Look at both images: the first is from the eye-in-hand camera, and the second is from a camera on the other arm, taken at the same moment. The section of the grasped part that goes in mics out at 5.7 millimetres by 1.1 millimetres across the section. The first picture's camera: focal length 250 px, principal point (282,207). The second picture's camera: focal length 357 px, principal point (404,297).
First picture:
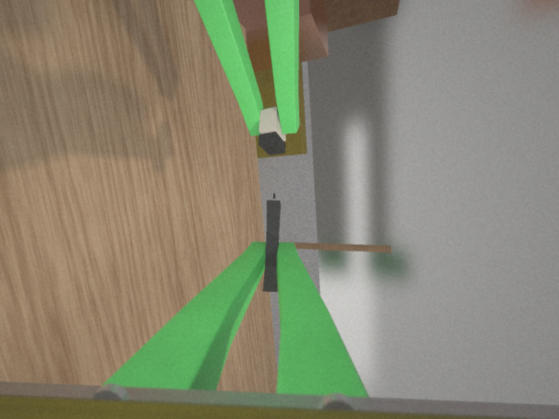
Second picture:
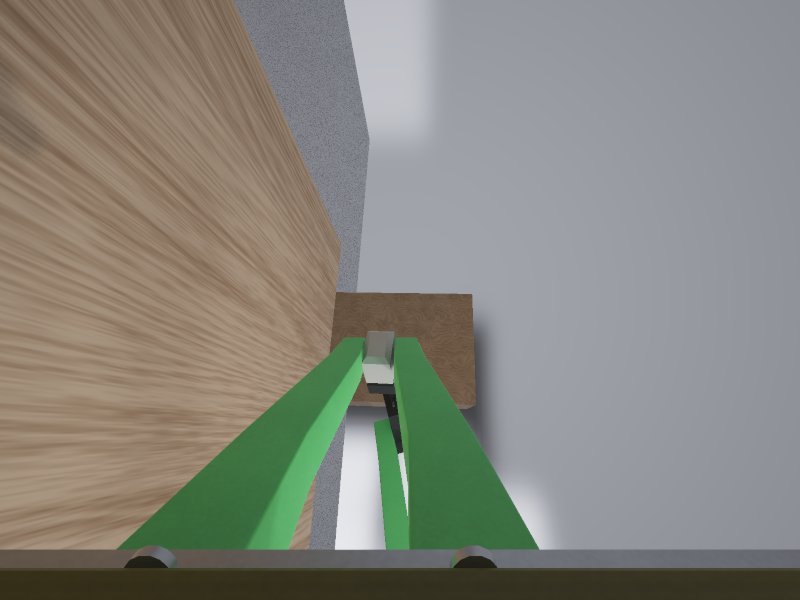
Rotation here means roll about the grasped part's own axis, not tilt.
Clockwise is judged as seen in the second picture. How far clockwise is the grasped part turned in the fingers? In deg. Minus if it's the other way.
0
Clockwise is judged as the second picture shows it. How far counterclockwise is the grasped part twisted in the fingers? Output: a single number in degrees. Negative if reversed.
0
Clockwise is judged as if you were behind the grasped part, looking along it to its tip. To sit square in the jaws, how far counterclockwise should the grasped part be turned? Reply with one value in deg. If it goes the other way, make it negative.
0
